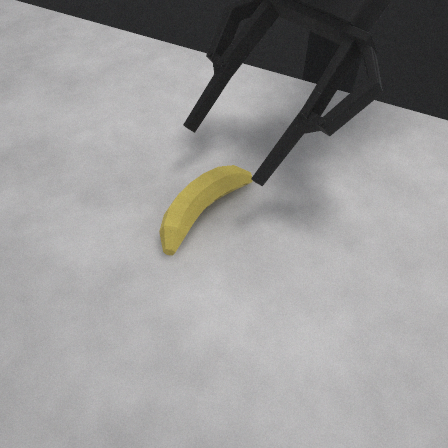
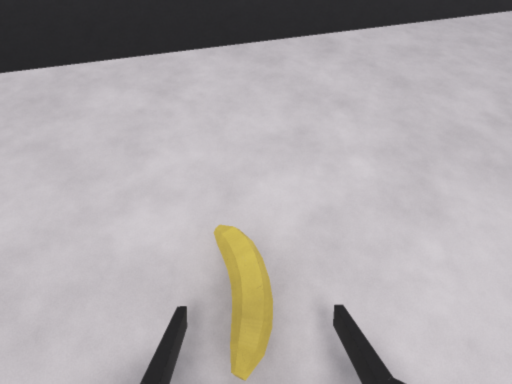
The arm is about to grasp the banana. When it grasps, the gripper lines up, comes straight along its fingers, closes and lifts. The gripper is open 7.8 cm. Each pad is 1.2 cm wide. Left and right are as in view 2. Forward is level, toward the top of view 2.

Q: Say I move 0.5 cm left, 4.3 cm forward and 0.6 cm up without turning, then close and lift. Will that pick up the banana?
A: No.
